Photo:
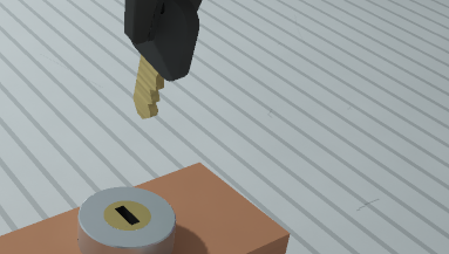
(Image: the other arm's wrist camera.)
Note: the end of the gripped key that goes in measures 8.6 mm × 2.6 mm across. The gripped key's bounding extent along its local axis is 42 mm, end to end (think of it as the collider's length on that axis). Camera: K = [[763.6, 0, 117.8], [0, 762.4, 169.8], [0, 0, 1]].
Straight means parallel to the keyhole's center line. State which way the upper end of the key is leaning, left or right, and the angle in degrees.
Right, 5 degrees

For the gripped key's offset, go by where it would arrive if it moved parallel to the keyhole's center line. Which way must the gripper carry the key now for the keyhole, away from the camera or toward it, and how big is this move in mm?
Away from the camera, 2.4 mm.

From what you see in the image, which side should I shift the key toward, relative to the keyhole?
The left

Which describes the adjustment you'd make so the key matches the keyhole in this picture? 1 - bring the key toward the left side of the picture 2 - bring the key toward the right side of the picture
1

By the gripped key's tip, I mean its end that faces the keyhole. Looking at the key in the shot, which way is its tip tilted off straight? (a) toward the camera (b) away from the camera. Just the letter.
b
